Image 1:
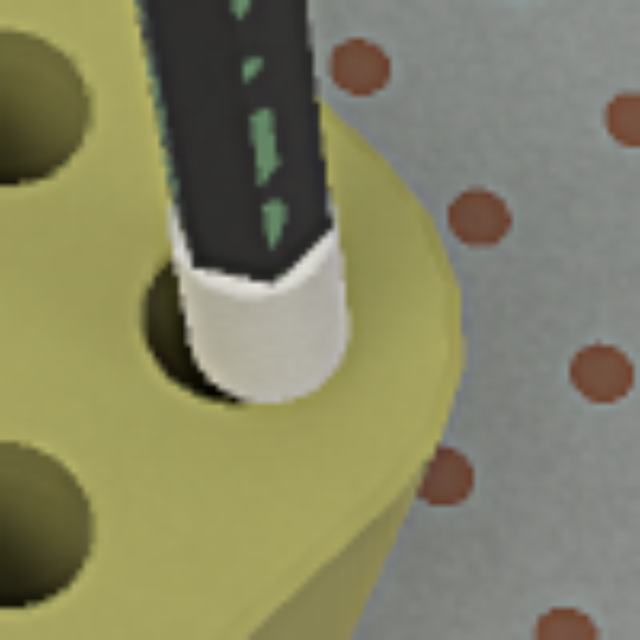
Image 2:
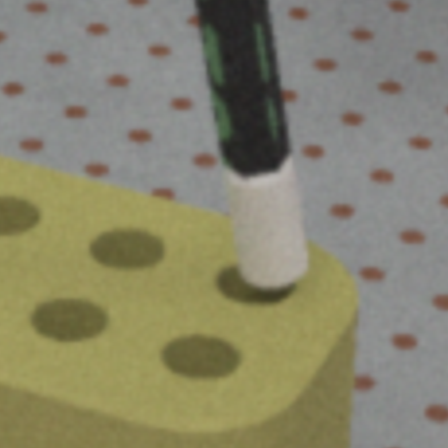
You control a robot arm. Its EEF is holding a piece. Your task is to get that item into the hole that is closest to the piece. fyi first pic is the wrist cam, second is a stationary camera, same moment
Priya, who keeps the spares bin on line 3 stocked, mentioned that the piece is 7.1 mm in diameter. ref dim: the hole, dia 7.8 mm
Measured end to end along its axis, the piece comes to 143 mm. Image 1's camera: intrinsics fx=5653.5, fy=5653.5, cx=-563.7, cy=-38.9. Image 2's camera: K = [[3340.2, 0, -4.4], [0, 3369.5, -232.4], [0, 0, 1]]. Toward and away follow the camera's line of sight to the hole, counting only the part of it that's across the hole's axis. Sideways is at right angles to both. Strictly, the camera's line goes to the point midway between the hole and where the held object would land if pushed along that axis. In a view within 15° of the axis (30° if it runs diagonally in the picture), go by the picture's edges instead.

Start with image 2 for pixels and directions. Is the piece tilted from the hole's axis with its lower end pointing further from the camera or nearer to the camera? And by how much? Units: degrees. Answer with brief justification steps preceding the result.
If it were straight, the piece would be seen about 57° from end-on
It's seen about 53° from end-on
Its top leans 57 - 53 = 4° nearer to the camera, so its lower end points further from the camera
Final answer: further, 4°
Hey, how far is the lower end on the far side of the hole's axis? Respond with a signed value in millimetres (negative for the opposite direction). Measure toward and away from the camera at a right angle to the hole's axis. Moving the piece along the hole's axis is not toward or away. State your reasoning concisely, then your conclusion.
Image 2: lower end at (275, 273), hole at (255, 282)
Image 1: lower end at (269, 337), hole at (230, 318)
Let g be the gap along the axis, d the offset away from image 2's camera, and s the offset to the right in image 2
s ≈ 2.0 mm
In image 2 it looks 1.0 mm out along the axis: 0.84 g + 0.55 d = 1.0
In image 1 it looks -0.2 mm out along the axis: 0.39 g + 0.91 d - 0.11 s = -0.2
Solving: g = 1.6 mm, d = -0.7 mm
Final answer: -0.7
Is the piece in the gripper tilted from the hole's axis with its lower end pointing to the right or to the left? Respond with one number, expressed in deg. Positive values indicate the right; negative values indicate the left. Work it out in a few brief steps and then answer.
Lower end at (275, 273)
20 mm back along its center line: (249, 110)
If it were straight, that would be at (283, 101)
The difference has a component of 34.3 px to the left
At about 10.11 px/mm, that's 34.3 / 10.11 = 3.4 mm
Its top leans asin(3.4 / 20) = 10° that way, so its lower end points to the right
Final answer: 10
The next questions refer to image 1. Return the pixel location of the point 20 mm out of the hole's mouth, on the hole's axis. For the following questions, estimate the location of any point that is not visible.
(291, 139)
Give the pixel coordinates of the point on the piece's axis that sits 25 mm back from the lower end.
(235, 108)
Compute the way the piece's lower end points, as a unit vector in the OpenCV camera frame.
[0.19, 0.43, 0.88]
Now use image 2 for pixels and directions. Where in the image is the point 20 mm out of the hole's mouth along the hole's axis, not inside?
(263, 111)
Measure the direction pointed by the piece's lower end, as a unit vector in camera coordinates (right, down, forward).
[0.17, 0.87, 0.47]
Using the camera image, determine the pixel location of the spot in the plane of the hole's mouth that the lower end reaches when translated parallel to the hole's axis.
(274, 287)
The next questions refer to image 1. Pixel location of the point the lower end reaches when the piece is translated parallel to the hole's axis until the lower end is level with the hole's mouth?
(264, 351)
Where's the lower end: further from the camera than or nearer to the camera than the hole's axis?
nearer
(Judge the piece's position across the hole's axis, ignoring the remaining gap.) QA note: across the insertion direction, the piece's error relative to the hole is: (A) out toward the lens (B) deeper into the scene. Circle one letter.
A
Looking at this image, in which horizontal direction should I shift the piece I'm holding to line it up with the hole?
To the left.
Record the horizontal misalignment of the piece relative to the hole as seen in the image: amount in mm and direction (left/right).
1.9 mm right
